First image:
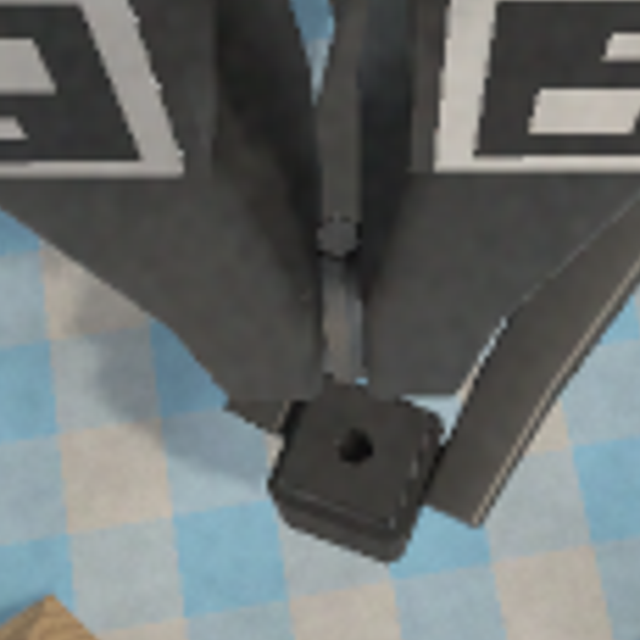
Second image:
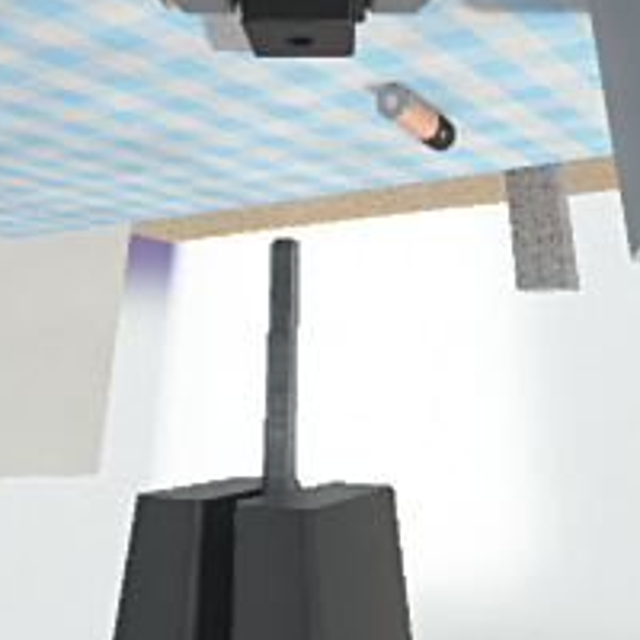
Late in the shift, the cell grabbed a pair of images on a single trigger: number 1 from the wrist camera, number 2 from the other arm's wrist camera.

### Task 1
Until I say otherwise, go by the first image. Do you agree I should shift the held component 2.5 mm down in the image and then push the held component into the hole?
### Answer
Yes. It's already straight, so go ahead.
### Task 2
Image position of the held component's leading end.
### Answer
[348, 368]
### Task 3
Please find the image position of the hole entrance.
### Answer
[355, 446]
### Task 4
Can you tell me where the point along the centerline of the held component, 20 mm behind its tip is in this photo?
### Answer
[343, 302]
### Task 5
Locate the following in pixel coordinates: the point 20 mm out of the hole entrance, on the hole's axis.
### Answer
[350, 404]
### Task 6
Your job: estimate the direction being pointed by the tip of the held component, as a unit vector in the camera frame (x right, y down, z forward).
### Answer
[-0.04, 0.30, 0.95]
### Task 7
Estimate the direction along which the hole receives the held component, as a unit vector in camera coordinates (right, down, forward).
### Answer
[-0.03, 0.30, 0.95]
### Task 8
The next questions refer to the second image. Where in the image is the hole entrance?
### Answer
[300, 41]
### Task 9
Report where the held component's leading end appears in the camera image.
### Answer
[285, 238]
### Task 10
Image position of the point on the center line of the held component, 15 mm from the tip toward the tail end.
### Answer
[281, 391]
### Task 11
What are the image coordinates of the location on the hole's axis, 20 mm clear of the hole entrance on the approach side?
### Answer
[296, 201]
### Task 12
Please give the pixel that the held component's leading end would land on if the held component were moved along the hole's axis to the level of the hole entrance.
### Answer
[291, 35]
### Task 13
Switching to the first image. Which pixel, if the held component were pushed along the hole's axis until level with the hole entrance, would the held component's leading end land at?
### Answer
[355, 424]
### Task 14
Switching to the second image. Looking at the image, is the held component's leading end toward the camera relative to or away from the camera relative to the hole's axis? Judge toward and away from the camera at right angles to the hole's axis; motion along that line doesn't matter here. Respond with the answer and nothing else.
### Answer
Toward
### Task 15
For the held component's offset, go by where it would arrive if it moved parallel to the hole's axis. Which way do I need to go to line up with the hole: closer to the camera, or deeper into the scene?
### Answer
Deeper into the scene.
